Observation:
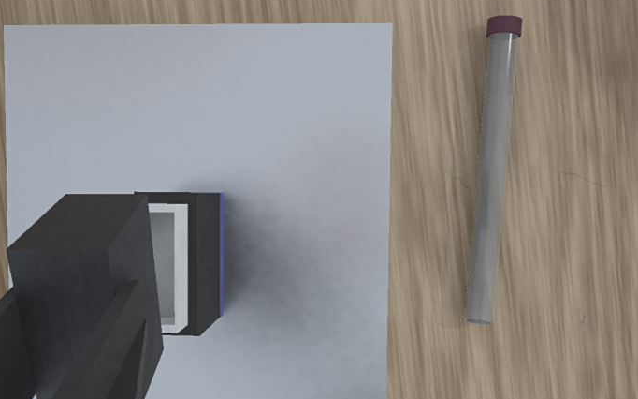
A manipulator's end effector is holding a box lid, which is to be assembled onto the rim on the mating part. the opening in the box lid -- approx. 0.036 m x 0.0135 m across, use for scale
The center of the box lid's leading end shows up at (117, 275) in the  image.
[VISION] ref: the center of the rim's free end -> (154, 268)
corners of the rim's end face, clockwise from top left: (131, 204), (177, 204), (177, 332), (132, 331)
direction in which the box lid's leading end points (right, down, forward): [0.00, -0.39, 0.92]
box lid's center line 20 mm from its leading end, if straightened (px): (82, 287)
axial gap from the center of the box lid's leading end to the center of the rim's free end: 22.6 mm
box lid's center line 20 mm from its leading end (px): (90, 318)
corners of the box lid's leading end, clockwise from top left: (66, 193), (147, 193), (164, 348), (91, 348)
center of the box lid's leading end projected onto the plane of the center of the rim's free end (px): (147, 265)
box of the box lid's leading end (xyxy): [66, 193, 164, 348]

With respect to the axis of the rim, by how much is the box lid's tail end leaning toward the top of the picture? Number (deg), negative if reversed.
-19

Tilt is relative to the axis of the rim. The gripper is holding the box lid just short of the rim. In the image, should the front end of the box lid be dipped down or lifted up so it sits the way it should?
down

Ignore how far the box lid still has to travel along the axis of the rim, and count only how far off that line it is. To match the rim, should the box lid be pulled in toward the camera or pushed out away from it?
Pulled in
